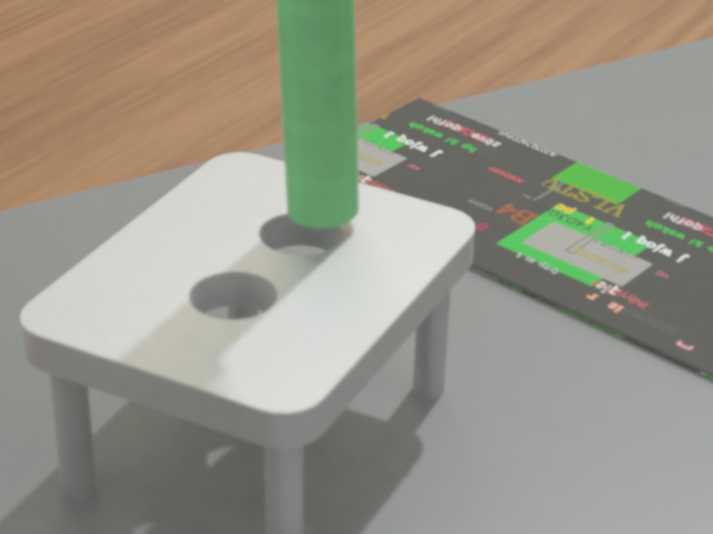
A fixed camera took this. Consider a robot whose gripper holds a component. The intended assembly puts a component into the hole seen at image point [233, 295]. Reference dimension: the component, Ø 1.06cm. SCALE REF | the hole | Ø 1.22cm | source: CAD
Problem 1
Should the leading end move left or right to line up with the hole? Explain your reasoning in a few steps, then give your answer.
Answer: Leading end at (323, 209), hole at (233, 295)
Gap along the axis ≈ 2.4 mm
Pushed straight in, it lands at (323, 223)
Its miss has a component of 90.1 px right
Scale that way ≈ 7.1 px/mm
Offset = 90.1 / 7.1 = 12.7 mm
Answer: left

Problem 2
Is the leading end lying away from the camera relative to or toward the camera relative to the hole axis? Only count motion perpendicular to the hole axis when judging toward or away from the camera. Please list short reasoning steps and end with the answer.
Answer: Leading end at (323, 209), hole at (233, 295)
Gap along the axis ≈ 2.4 mm
Pushed straight in, it lands at (323, 223)
Its miss has a component of 71.7 px away from the camera
Scale that way ≈ 3.72 px/mm
Offset = 71.7 / 3.72 = 19.3 mm
Answer: away

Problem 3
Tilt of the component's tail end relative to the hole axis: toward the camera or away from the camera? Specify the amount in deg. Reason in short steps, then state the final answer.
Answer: If it were straight, the component would be seen about 60° from end-on
It's seen about 60° from end-on
Its tail end leans 60 - 60 = 0°
Answer: 0 deg

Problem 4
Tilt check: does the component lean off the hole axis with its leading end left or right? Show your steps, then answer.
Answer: Leading end at (323, 209)
30 mm back along its center line: (315, 17)
If it were straight, that would be at (325, 17)
The difference has a component of 9.5 px left
At about 7.4 px/mm, that's 9.5 / 7.4 = 1.3 mm
Its tail end leans asin(1.3 / 30) = 2° that way, so its leading end points right
Answer: right
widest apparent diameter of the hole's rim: 89 px
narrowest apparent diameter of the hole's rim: 48 px
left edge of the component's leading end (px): (286, 210)
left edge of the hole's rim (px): (188, 295)
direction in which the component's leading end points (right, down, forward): [-0.01, 0.82, 0.58]
